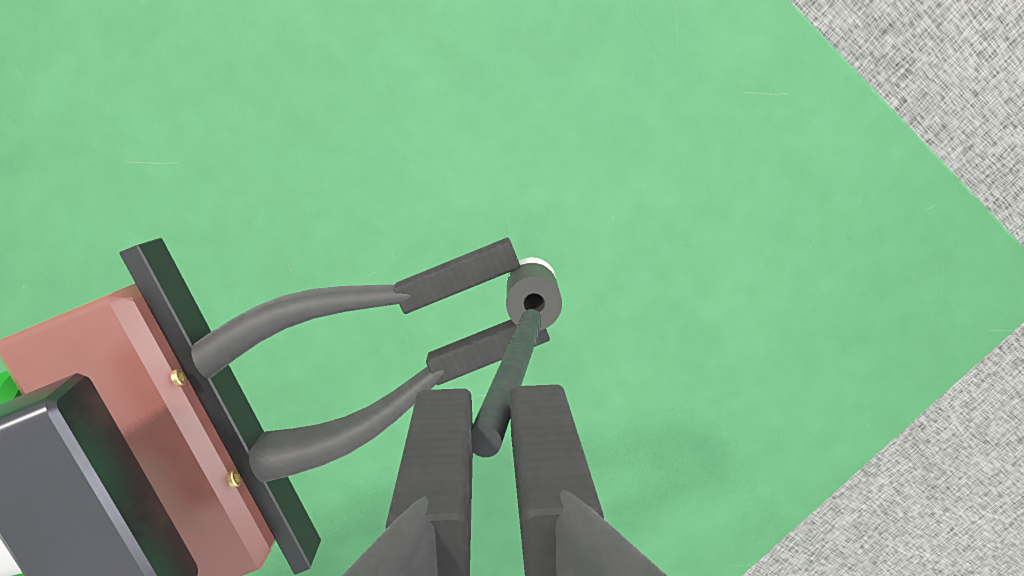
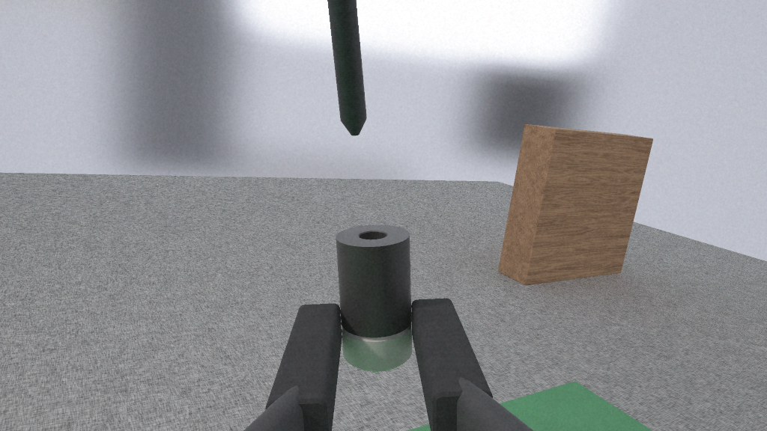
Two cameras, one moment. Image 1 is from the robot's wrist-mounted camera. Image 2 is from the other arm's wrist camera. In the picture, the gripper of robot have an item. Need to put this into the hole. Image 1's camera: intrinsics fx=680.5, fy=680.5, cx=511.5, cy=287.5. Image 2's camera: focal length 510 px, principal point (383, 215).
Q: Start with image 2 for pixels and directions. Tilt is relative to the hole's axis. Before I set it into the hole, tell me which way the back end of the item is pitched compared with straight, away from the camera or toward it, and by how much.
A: Toward the camera by 7.4°
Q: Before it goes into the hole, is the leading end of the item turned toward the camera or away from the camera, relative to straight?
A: away
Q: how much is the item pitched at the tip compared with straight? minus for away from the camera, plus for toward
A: -7.4°
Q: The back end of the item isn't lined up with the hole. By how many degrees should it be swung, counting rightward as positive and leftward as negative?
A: +2.7°
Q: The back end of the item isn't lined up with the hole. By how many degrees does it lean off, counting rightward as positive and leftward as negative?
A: -2.7°
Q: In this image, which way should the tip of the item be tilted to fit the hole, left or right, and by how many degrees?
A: Left, 2.7 degrees
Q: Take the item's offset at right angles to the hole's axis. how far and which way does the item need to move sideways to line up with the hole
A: 2.6 mm right
